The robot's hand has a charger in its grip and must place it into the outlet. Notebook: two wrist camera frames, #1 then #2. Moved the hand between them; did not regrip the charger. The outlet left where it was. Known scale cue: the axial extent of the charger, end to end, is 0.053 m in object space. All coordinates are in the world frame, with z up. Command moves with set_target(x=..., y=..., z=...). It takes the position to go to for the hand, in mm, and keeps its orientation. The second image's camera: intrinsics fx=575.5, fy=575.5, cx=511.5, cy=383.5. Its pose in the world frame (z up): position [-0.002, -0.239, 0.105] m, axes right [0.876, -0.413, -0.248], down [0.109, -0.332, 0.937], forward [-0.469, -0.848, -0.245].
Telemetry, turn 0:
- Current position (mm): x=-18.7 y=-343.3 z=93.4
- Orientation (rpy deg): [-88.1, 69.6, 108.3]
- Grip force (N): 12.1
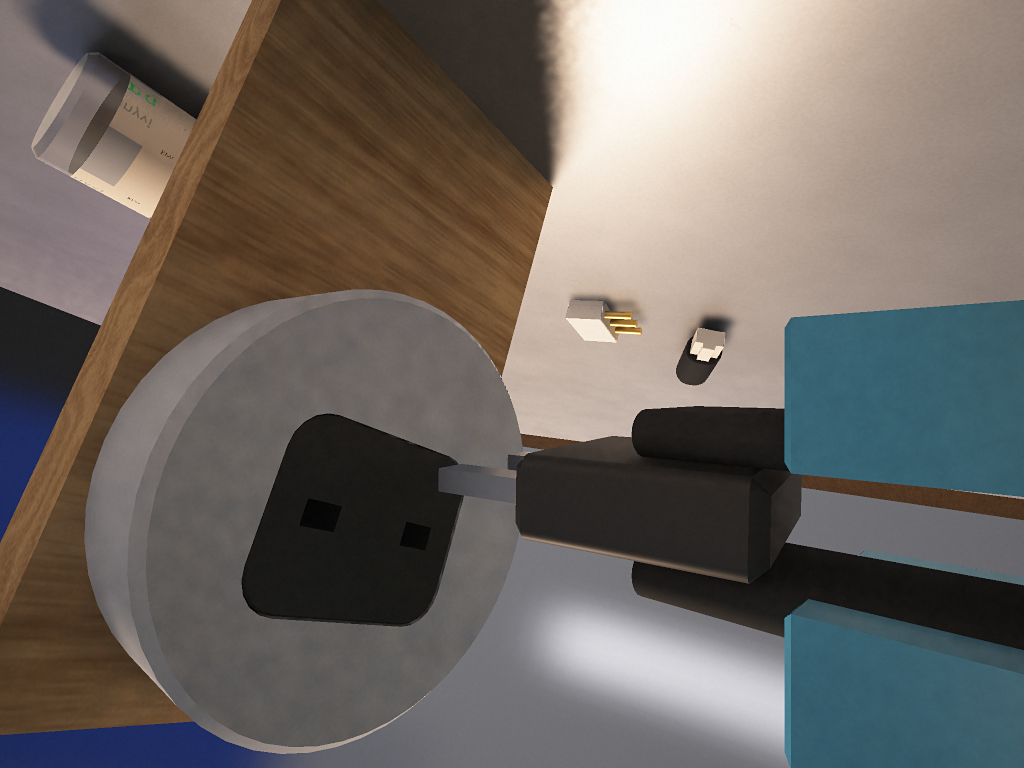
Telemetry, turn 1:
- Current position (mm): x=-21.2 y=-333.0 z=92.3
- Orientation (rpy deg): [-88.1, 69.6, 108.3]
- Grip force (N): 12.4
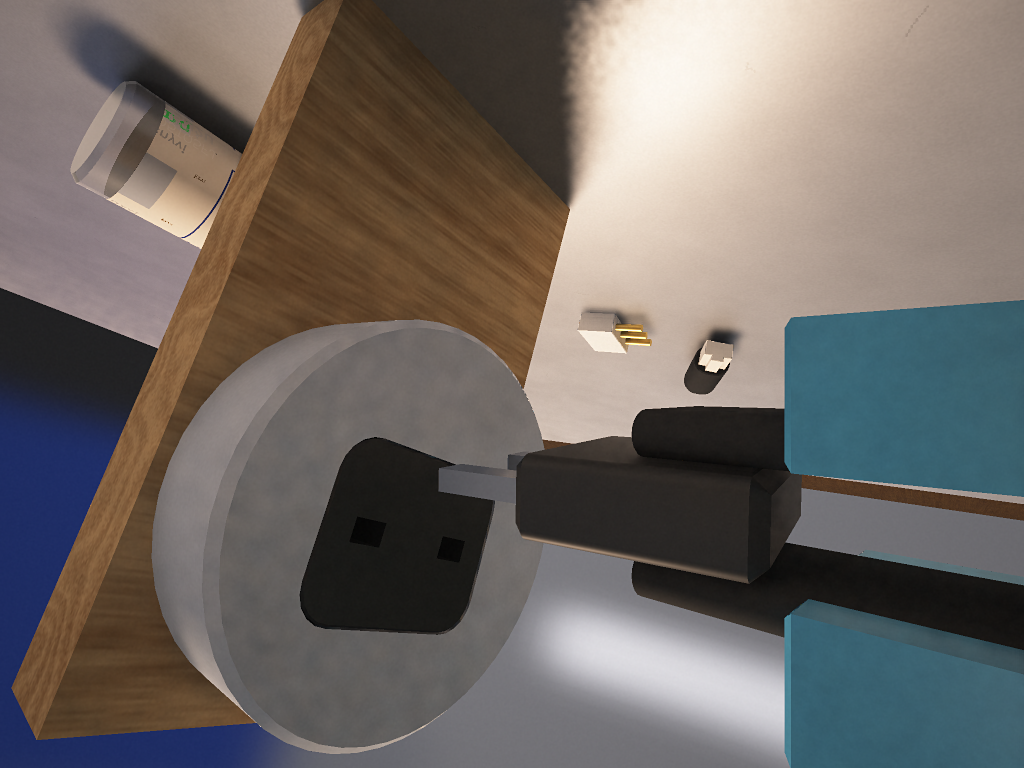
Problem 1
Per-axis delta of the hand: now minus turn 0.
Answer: x=-2.5 y=10.3 z=-1.1
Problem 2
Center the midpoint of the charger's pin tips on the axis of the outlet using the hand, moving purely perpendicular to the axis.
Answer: set_target(x=-21.8, y=-330.3, z=109.0)
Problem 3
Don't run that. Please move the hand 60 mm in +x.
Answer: set_target(x=38.8, y=-333.0, z=92.3)
